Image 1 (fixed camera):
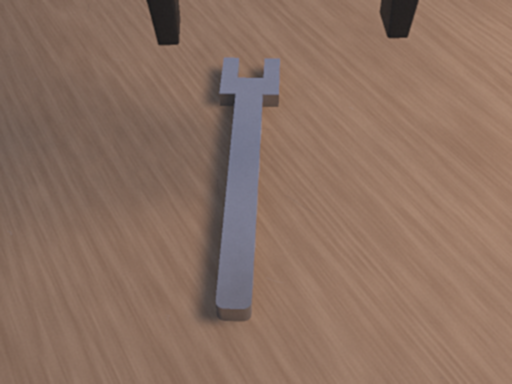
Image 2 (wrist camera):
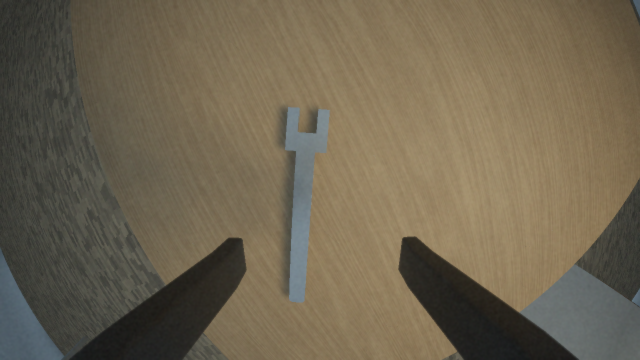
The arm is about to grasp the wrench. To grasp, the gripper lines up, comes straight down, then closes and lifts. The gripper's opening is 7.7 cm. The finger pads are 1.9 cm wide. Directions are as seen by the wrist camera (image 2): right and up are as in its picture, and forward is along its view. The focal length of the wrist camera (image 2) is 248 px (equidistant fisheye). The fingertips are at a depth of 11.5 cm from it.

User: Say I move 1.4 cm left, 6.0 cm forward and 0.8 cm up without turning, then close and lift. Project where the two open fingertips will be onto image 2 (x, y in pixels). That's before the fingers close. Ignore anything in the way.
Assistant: (249, 219) and (355, 219)

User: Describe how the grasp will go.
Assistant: The fingers miss it, and close on air.

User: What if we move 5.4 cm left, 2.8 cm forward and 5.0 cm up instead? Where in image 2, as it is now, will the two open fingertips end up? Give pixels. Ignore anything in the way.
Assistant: (179, 159) and (294, 156)

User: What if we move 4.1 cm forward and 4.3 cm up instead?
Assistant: (261, 172) and (381, 171)

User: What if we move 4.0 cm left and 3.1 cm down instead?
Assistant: (184, 300) and (319, 313)

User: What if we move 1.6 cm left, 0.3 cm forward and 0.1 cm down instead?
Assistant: (217, 253) and (367, 256)
